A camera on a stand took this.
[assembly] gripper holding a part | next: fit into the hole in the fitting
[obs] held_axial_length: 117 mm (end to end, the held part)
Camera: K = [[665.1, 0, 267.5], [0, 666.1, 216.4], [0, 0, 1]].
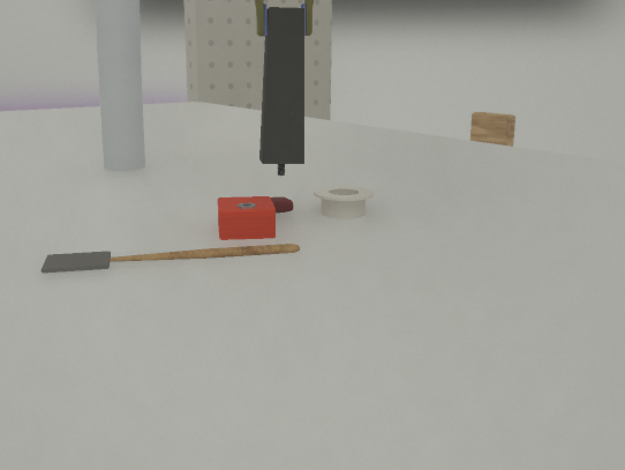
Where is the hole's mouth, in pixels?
(246, 204)
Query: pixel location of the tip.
(281, 175)
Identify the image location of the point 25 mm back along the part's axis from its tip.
(281, 141)
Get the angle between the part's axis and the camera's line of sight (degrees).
82
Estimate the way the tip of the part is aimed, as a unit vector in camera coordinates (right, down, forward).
[-0.02, 0.98, 0.20]
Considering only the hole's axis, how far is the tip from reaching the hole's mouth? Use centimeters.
1.90 cm
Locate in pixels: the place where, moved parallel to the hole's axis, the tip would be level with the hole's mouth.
(281, 200)
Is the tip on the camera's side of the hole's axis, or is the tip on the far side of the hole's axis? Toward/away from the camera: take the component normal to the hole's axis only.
Far side
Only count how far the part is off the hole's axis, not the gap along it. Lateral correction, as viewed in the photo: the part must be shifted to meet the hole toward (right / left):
Left
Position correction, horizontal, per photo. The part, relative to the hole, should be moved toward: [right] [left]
Left
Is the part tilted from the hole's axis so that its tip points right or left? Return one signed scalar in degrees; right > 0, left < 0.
-1
